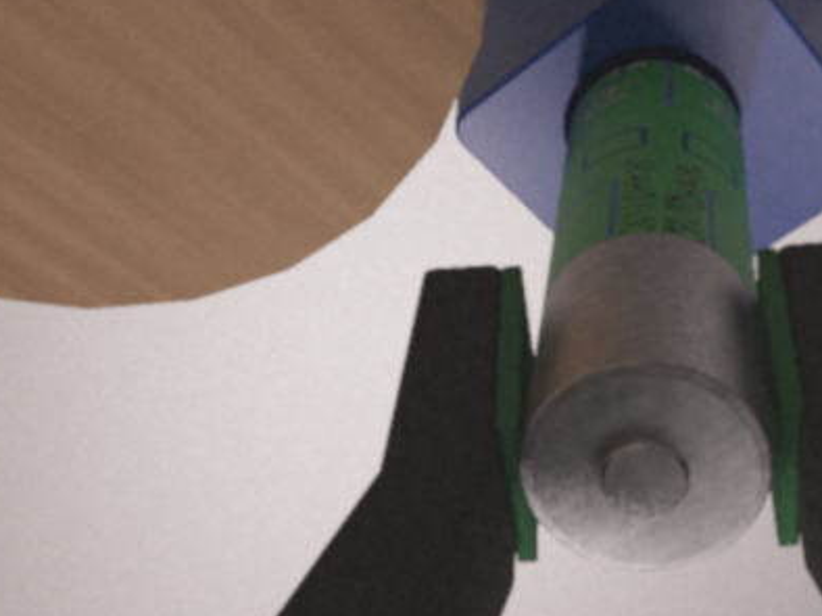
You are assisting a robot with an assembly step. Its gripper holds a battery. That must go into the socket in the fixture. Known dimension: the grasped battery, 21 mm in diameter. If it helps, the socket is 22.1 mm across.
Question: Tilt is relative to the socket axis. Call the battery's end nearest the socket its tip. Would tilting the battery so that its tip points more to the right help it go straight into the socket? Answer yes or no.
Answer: no
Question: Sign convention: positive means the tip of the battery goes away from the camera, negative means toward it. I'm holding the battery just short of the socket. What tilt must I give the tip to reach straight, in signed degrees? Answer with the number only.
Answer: -11
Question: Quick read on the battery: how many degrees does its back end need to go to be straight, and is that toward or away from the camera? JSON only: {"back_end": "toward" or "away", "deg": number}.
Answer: {"back_end": "away", "deg": 11}
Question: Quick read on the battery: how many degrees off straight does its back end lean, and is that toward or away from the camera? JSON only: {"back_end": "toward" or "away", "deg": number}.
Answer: {"back_end": "toward", "deg": 11}
